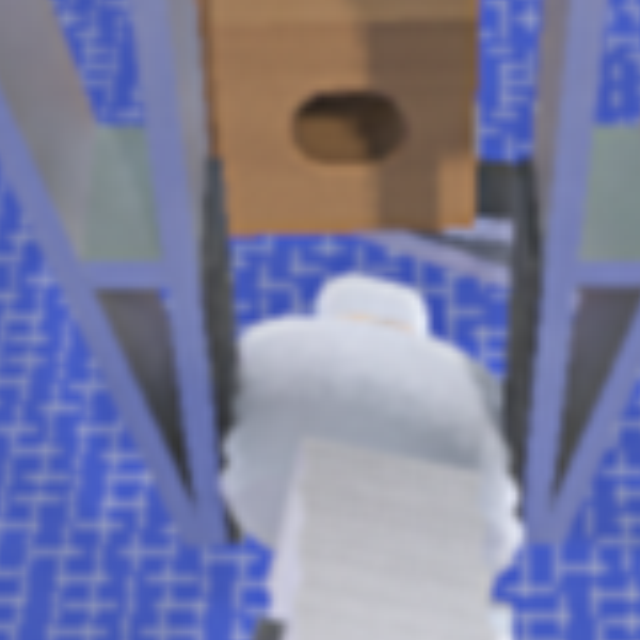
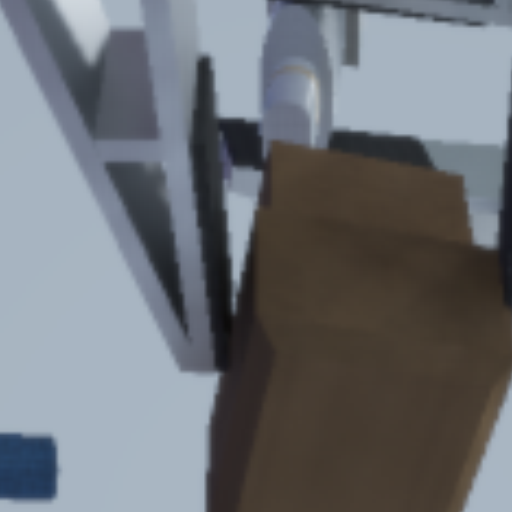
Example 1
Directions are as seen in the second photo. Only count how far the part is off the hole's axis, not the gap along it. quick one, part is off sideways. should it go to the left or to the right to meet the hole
to the right
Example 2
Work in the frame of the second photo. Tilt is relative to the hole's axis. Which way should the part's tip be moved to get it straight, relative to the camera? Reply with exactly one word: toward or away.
away
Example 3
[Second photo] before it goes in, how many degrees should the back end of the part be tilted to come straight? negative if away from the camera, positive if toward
+5°
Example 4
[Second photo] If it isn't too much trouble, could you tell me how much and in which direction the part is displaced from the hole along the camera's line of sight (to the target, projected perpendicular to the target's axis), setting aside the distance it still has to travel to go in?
1.8 mm toward the camera
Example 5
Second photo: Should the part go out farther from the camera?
Yes
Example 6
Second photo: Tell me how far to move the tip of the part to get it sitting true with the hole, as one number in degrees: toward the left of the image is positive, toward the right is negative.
-6°
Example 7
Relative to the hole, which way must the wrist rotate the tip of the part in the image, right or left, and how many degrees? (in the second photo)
Right, 6 degrees
